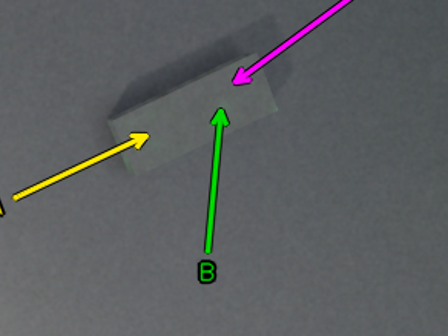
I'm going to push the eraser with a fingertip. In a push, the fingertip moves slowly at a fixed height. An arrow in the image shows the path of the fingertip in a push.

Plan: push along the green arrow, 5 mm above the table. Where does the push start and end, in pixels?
From (207, 251) to (220, 111)

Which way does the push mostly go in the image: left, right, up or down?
up

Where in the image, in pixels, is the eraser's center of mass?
(190, 115)

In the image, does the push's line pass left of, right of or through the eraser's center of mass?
Right of it

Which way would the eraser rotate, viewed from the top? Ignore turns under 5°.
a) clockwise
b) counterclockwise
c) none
b
